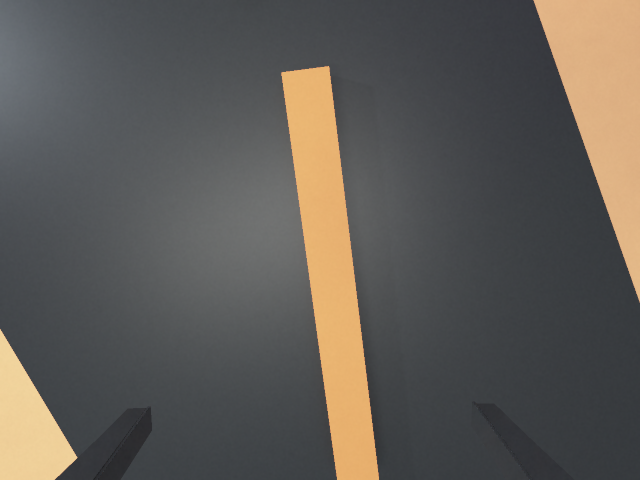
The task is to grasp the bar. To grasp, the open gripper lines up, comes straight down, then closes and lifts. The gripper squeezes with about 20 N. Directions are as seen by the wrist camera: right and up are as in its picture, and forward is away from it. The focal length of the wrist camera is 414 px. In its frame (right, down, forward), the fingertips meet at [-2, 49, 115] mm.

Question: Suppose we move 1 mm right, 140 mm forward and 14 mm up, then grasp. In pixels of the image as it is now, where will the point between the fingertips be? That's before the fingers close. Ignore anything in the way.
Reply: [317, 297]

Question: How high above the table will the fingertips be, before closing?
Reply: 32 mm

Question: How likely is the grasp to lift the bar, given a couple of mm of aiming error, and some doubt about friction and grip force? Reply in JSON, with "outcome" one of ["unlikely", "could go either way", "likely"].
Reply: {"outcome": "unlikely"}

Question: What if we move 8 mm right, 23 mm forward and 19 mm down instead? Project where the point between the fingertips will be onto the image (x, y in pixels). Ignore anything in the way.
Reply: [339, 444]

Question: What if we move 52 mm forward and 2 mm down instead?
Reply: [315, 364]

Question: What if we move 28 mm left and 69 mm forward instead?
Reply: [253, 349]

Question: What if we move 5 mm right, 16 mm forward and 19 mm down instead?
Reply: [327, 454]

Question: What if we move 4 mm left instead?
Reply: [297, 415]

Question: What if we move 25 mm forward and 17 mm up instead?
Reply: [314, 333]

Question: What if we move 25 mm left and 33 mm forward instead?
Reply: [245, 376]
